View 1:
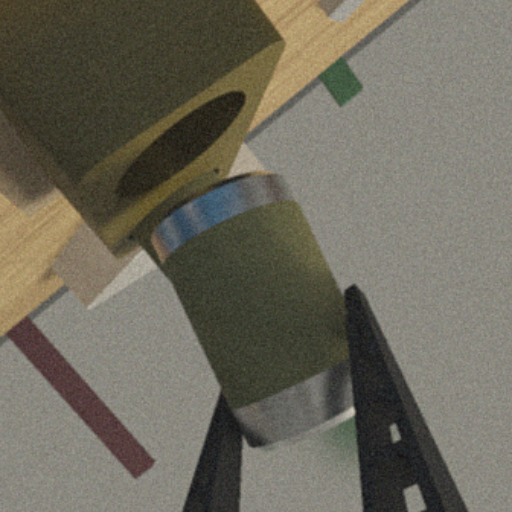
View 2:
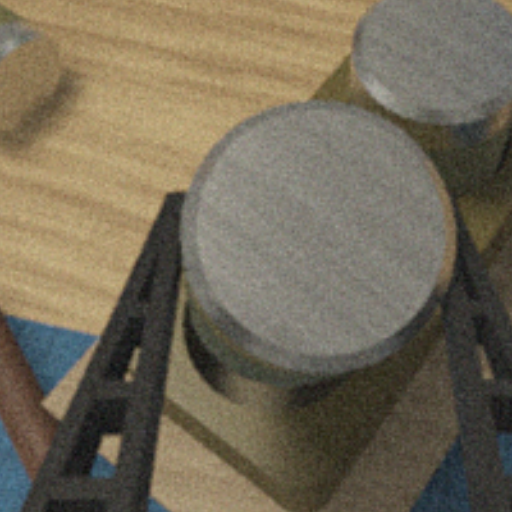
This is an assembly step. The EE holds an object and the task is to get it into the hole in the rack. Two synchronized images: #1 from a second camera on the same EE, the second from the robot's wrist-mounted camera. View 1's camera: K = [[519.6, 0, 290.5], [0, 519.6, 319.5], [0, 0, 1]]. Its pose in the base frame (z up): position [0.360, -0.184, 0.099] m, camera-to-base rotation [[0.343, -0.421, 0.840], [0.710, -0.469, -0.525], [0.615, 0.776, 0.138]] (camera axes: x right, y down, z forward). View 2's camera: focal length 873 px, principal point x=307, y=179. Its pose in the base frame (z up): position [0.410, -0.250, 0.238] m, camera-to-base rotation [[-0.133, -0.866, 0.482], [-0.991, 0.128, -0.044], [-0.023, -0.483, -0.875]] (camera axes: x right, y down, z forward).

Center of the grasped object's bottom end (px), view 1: x=217, y=205
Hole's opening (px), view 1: x=182, y=147
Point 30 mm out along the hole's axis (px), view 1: x=260, y=248
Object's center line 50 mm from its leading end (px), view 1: x=305, y=391
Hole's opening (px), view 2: x=276, y=317
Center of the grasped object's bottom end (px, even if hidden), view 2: x=282, y=290
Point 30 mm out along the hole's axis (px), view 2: x=267, y=258
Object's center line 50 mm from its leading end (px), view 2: x=315, y=239
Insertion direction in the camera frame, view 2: [0.02, 0.48, 0.88]
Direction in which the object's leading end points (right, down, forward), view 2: [-0.12, 0.26, 0.96]
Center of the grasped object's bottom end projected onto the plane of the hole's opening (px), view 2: x=285, y=318
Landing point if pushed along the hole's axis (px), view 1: x=176, y=153
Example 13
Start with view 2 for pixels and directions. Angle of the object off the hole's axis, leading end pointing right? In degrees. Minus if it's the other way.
-6
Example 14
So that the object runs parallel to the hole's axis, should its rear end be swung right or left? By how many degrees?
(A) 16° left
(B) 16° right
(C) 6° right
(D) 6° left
D
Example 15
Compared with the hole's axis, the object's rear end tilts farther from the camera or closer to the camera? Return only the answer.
Closer
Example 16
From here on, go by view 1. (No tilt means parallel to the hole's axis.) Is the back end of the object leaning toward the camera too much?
Yes
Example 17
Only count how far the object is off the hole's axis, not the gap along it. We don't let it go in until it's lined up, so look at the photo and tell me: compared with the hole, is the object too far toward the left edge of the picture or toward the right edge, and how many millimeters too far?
Toward the left edge, 1.8 mm
